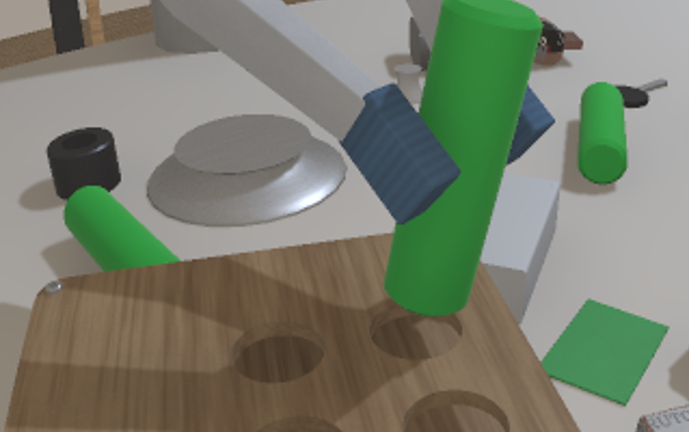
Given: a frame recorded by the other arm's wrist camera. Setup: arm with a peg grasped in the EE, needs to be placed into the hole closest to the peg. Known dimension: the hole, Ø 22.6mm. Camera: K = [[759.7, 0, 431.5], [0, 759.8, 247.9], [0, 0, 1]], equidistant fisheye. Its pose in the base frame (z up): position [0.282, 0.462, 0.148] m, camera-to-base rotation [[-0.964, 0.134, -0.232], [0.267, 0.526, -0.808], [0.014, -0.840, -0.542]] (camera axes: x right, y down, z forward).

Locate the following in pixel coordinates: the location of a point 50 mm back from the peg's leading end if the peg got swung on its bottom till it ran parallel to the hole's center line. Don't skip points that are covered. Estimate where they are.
(427, 106)
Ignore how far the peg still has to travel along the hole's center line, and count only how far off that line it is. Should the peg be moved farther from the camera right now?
No
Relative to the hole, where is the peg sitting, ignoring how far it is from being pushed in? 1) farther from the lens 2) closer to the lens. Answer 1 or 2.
1
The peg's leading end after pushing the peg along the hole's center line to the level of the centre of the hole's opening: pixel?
(424, 311)
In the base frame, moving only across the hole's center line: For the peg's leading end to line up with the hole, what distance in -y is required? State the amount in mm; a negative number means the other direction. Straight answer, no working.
-6.4
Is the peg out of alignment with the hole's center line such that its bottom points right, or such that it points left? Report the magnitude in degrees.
Left, 11°
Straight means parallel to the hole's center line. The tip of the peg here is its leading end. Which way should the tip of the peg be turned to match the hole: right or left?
Right
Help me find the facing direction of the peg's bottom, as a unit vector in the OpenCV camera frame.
[-0.20, 0.84, 0.51]
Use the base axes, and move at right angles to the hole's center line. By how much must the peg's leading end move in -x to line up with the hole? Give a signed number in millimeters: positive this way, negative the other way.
-4.0
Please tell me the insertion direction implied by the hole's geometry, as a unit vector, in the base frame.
[0.00, 0.00, -1.00]
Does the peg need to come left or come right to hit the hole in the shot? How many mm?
Left, 2.2 mm
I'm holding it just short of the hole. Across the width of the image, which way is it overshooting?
To the right.
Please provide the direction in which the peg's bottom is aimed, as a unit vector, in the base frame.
[0.18, -0.02, -0.98]
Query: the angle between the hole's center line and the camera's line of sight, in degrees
51°
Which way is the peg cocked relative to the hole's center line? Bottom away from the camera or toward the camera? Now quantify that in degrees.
Toward, 1°
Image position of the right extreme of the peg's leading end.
(459, 300)
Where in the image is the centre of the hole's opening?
(415, 329)
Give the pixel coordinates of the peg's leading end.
(425, 295)
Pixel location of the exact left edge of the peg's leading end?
(390, 289)
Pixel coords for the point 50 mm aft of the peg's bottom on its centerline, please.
(469, 108)
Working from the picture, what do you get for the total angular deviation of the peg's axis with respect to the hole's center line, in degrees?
11°
